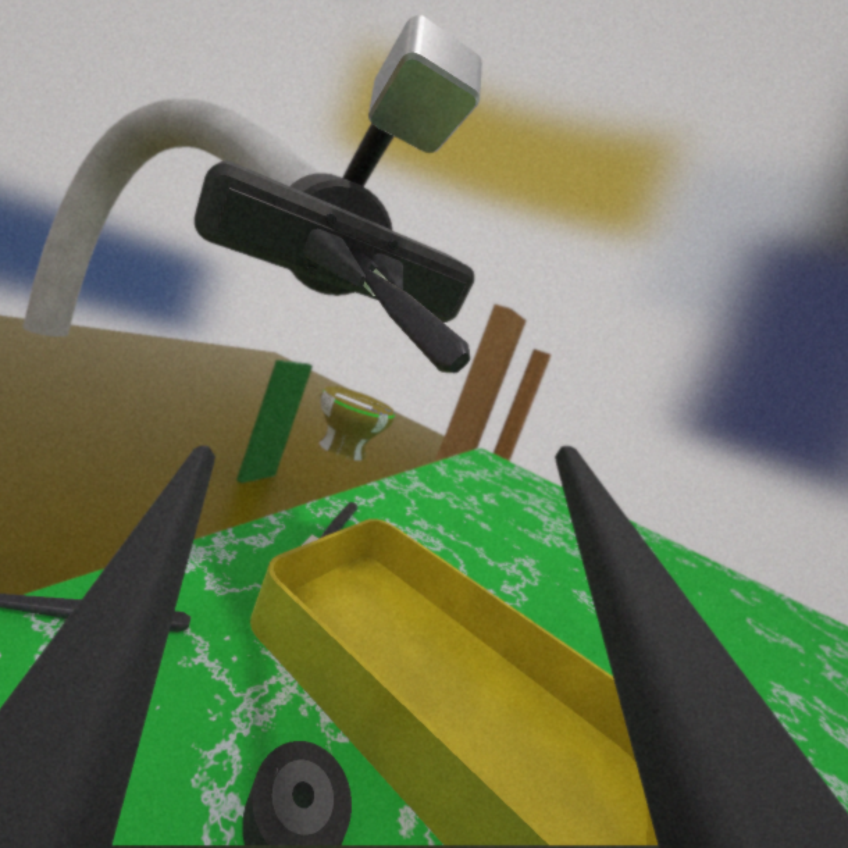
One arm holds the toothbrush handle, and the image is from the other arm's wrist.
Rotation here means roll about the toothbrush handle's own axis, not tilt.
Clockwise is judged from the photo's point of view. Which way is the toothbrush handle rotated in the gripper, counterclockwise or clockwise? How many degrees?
24° clockwise

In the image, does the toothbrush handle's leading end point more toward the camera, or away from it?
toward
